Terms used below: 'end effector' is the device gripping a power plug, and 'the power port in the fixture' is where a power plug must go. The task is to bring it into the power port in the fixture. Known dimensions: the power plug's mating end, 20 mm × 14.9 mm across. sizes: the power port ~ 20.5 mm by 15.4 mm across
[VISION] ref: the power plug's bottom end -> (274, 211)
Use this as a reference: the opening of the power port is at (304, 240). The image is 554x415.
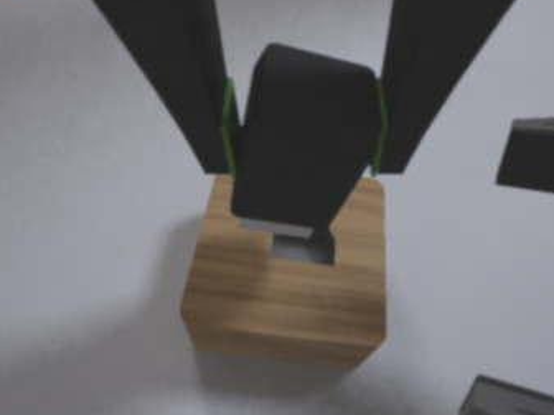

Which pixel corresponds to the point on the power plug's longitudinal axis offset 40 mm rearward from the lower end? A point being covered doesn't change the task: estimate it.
(315, 106)
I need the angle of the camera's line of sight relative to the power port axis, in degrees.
31°
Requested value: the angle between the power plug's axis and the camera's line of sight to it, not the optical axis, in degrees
35°
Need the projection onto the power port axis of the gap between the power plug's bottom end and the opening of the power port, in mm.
15 mm
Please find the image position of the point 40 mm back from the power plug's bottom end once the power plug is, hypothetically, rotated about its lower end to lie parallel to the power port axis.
(285, 98)
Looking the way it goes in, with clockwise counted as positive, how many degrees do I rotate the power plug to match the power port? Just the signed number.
+5
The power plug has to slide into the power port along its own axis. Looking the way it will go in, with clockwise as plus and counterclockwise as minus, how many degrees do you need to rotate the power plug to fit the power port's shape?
+5°
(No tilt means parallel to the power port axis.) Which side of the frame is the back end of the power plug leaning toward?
Right
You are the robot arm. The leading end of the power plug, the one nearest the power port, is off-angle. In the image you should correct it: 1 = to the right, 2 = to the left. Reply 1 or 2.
1
